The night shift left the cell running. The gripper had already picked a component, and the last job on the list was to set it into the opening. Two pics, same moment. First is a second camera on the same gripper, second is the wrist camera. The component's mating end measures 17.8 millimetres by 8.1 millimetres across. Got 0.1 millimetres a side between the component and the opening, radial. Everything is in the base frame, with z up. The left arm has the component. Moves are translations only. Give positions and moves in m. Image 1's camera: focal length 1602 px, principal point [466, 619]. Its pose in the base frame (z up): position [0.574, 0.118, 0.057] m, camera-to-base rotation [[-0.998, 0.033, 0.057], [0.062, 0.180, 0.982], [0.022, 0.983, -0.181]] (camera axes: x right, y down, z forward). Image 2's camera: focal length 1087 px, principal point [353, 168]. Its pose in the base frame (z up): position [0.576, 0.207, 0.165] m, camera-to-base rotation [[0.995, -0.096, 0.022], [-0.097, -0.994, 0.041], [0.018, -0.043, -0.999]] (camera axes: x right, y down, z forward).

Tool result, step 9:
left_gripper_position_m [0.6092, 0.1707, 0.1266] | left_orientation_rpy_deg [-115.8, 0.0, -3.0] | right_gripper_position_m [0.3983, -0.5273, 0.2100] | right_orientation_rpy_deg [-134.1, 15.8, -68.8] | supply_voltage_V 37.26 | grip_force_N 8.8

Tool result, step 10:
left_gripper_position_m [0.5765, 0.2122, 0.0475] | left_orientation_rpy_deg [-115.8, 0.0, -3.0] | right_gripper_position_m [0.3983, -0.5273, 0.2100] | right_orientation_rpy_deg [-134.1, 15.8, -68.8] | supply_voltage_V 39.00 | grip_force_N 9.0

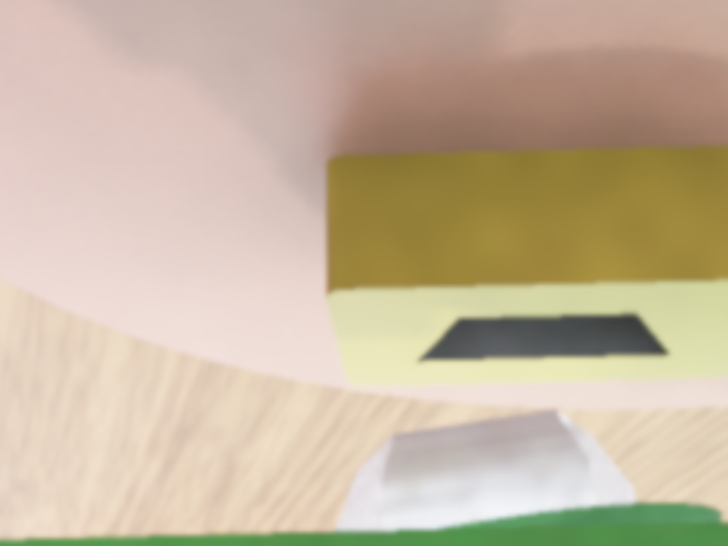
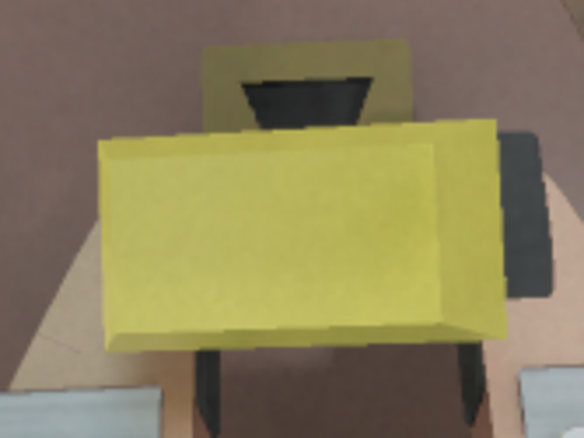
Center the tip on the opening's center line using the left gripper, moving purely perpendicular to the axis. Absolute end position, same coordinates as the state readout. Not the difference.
[0.5723, 0.2289, 0.0475]
